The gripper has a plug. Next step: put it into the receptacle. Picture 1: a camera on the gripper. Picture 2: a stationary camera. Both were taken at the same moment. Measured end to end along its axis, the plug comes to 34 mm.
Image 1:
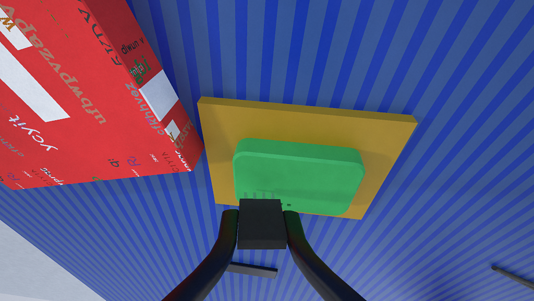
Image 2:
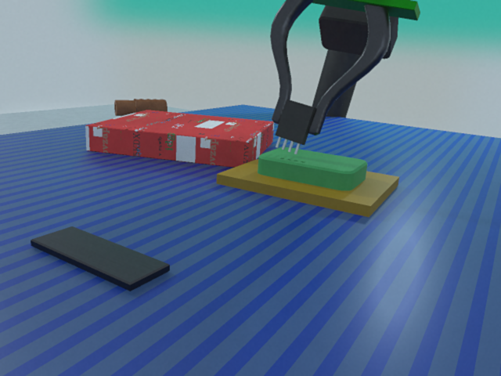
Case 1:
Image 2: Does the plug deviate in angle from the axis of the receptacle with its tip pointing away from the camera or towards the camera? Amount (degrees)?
9 deg towards
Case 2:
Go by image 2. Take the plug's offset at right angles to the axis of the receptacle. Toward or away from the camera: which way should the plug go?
Toward the camera
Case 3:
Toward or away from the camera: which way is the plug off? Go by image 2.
Away from the camera
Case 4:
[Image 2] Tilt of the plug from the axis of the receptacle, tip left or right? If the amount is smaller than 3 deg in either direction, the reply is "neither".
left
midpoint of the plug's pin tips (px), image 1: [259, 193]
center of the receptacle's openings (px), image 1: [276, 204]
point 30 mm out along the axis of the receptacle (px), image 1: [272, 253]
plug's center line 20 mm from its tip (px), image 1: [260, 220]
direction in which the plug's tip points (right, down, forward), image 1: [-0.07, -0.47, 0.88]
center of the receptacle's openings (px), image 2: [292, 160]
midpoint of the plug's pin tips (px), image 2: [286, 150]
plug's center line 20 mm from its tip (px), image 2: [295, 123]
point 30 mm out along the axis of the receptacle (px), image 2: [296, 115]
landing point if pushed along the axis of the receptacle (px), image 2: [285, 154]
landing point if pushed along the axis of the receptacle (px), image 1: [259, 189]
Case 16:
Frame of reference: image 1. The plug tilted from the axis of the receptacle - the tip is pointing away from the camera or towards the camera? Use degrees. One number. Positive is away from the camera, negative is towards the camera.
+14
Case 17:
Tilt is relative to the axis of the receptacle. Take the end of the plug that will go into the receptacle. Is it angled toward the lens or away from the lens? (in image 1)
Away from the lens
